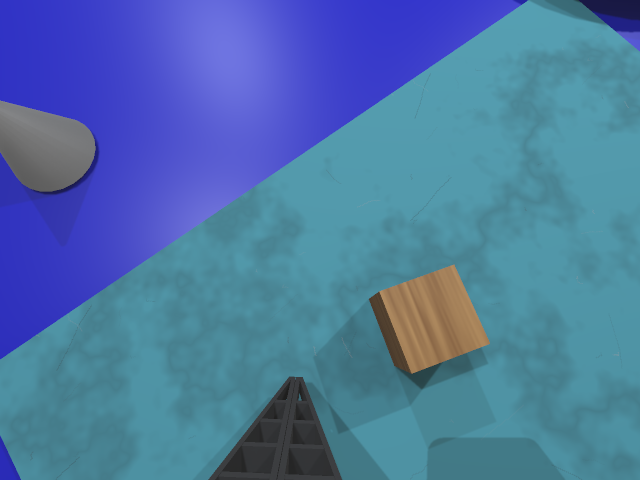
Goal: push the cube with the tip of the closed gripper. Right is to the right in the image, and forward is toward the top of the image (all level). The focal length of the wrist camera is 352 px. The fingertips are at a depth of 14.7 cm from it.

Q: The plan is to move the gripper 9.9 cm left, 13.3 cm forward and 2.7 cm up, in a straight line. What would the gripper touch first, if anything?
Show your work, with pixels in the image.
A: Path of the gripper's tip: (295, 382) to (74, 69)
Height above the table: 1.1 cm to 3.8 cm
Nothing is in the way.
Answer: Nothing
